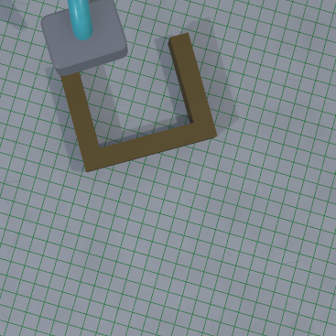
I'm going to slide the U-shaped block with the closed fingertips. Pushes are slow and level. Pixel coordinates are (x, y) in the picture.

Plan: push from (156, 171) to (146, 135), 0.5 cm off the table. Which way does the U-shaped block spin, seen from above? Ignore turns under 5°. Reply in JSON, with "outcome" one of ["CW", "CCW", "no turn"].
{"outcome": "no turn"}
